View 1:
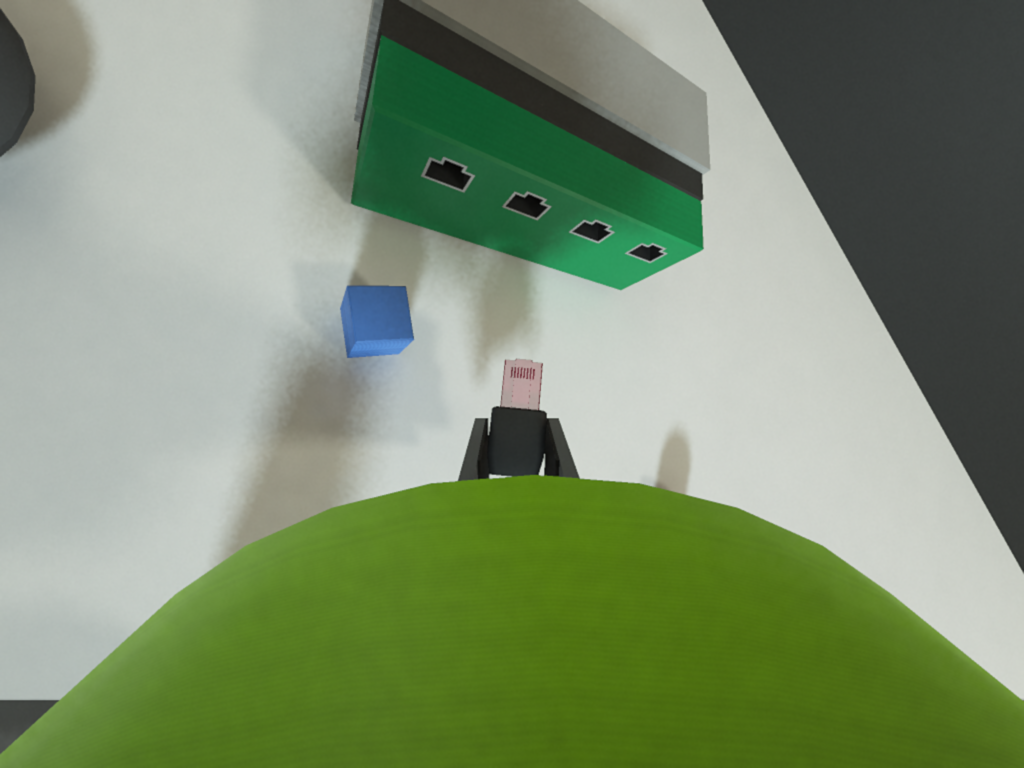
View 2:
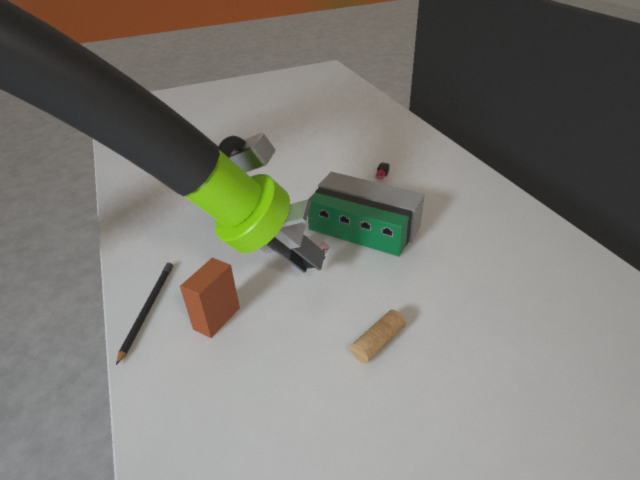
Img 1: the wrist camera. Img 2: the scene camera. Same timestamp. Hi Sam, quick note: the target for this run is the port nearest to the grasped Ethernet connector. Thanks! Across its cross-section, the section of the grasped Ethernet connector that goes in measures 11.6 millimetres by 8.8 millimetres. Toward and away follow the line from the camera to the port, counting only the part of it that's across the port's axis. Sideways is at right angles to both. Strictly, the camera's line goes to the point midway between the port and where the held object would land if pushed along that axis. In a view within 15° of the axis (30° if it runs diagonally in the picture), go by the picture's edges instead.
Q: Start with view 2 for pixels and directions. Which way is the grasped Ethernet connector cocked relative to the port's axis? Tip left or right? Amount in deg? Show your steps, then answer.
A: Tip at x=325, y=246
30 mm back along its center line: x=311, y=261
If it were straight, that would be at x=312, y=261
The difference has a component of 1.1 px left
At about 0.92 px/mm, that's 1.1 / 0.92 = 1.2 mm
Its rear end leans asin(1.2 / 30) = 2° that way, so its tip points right
=> right, 2°
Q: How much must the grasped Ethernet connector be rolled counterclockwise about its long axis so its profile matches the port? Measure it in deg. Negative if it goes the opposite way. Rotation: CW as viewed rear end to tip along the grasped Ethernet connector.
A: -28
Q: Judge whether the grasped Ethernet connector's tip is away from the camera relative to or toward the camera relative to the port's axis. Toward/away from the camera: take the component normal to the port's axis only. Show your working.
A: View 2: tip at x=325, y=246, port at x=344, y=220
View 1: tip at x=523, y=363, port at x=526, y=206
Let g be the gap along the axis, d the offset away from view 2's camera, and s the offset to the right in view 2
s ≈ 1.3 mm
In view 2 it looks 36.5 mm out along the axis: 0.69 g + 0.73 d = 36.5
In view 1 it looks 1.4 mm across the axis (right is positive): -0.86 d + 0.52 s = 1.4
Solving: g = 53.8 mm, d = -0.8 mm
=> toward
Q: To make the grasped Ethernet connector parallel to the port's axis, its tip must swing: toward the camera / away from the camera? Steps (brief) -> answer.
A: Tip at x=325, y=246
30 mm back along its center line: x=311, y=261
If it were straight, that would be at x=312, y=261
The difference has a component of 0.5 px away from the camera
At about 0.59 px/mm, that's 0.5 / 0.59 = 0.8 mm
Its rear end leans asin(0.8 / 30) = 2° that way, so its tip points toward the camera
=> away
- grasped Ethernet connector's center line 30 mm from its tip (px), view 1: x=514, y=461
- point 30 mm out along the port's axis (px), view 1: x=522, y=290
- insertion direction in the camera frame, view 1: [0.05, -0.98, 0.19]
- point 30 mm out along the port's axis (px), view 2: x=333, y=234
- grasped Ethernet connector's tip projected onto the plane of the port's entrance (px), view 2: x=345, y=220
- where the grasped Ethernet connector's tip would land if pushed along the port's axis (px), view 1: x=530, y=208
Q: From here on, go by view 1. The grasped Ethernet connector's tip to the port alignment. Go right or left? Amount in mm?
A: left, 1.4 mm
